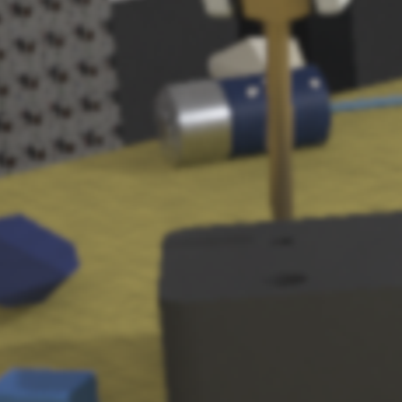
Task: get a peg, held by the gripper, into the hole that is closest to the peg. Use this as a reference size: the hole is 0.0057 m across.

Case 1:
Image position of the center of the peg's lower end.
(282, 214)

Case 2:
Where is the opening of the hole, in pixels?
(281, 241)

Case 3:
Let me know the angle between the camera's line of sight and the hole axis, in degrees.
76

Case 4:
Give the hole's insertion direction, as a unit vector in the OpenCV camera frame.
[0.09, 0.97, 0.23]

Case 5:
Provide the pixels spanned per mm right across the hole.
4.4

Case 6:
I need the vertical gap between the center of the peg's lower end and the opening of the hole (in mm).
6

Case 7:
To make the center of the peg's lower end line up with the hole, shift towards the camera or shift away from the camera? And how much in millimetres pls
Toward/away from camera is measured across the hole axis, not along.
Hard to tell from this view: probably between 12 mm towards and 2 mm away. A closer look or another angle would help.

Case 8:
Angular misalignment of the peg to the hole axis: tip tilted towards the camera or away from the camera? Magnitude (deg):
21° away

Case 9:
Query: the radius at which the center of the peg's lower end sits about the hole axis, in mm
2
